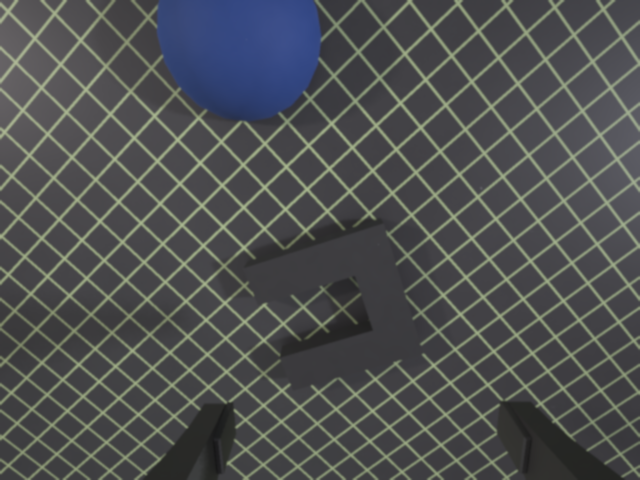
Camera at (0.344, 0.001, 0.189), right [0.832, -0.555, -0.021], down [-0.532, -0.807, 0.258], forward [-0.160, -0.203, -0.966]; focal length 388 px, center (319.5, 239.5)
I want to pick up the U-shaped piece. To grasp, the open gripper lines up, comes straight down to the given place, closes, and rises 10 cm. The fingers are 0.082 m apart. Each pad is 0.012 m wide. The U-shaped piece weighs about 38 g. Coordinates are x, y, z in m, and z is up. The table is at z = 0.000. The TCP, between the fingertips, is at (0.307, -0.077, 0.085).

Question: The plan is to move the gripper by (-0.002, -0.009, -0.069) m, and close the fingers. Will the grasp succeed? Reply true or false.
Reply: false

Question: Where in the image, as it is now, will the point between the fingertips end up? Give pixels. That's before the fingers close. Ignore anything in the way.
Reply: (358, 333)

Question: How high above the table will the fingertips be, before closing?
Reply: 0.016 m
